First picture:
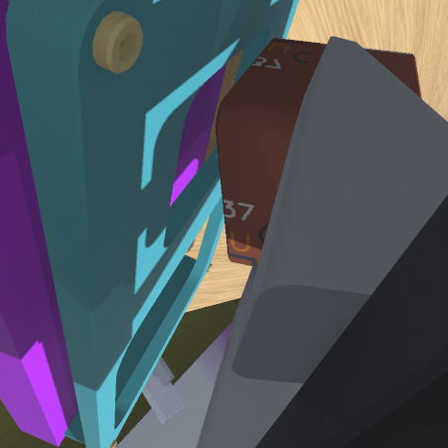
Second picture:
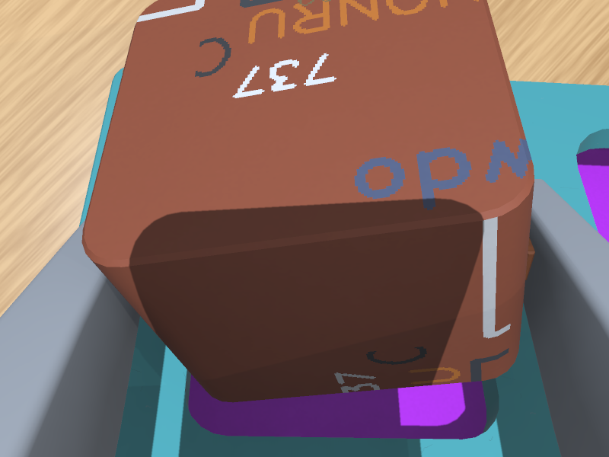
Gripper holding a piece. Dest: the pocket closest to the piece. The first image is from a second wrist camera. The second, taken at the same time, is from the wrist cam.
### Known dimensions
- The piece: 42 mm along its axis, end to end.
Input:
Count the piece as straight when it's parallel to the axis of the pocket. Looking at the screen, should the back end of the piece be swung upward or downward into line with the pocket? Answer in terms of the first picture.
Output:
downward
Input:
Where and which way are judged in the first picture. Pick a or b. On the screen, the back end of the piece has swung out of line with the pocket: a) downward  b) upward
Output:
b
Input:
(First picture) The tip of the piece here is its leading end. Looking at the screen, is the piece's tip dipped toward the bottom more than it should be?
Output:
Yes
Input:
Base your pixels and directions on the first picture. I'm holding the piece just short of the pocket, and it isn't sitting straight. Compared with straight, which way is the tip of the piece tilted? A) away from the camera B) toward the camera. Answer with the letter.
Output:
A
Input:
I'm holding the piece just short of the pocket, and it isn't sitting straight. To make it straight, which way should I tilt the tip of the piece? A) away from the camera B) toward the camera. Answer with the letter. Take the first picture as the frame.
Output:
B
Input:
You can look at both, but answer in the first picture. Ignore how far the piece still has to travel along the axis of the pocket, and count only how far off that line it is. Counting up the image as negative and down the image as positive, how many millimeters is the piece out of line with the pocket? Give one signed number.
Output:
-0.9 mm
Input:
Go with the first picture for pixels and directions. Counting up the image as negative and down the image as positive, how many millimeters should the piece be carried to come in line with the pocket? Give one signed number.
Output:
+0.9 mm
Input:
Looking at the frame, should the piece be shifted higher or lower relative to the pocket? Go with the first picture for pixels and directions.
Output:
Lower
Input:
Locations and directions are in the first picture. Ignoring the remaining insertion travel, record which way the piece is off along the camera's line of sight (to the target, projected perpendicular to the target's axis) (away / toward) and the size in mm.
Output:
Away, 1.7 mm
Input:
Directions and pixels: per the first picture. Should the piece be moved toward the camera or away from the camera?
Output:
toward the camera
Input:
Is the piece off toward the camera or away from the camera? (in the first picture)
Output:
away from the camera
